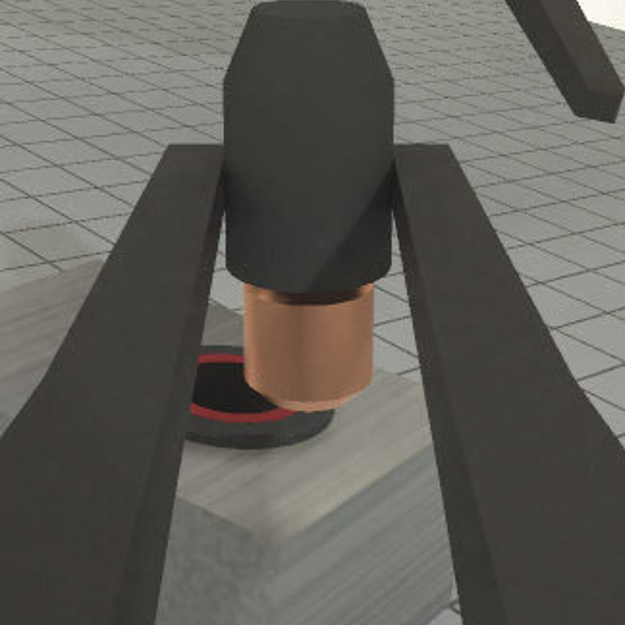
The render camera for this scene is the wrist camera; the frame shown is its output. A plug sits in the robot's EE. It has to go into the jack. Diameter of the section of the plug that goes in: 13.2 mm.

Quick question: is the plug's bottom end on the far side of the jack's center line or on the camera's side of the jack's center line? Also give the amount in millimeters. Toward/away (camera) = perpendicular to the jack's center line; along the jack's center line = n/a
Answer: Camera's side, 15.6 mm
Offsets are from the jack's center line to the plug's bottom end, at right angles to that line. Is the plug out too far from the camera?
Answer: No
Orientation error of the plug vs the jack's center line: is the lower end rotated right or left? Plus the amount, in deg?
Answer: Right, 7°
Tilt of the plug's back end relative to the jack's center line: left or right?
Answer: Left
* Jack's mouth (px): (232, 387)
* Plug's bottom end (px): (308, 391)
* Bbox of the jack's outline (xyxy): [174, 361, 291, 414]
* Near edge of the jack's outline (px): (228, 413)
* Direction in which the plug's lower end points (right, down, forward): [0.00, 0.96, 0.29]
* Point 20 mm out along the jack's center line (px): (251, 223)
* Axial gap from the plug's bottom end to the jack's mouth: 8.0 mm
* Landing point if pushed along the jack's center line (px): (299, 461)
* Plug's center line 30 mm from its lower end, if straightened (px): (345, 110)
